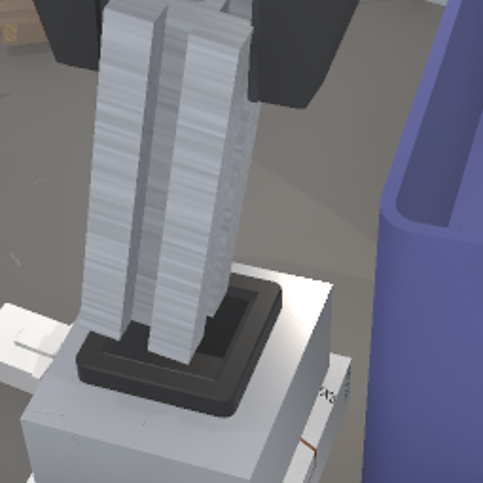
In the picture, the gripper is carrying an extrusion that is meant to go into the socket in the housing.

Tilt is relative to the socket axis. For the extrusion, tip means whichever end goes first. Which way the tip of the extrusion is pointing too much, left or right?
It points too much to the left.
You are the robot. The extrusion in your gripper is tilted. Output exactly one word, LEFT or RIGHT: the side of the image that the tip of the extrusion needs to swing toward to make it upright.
RIGHT
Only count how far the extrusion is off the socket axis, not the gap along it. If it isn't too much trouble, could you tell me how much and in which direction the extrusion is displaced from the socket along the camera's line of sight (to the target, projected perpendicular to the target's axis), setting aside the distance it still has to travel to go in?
8.2 mm toward the camera
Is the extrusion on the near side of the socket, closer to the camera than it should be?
Yes
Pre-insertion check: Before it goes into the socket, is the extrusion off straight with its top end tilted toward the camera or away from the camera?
Its top end is tilted 2° away from the camera.
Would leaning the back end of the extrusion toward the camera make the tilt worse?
No
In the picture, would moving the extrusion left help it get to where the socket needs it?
No
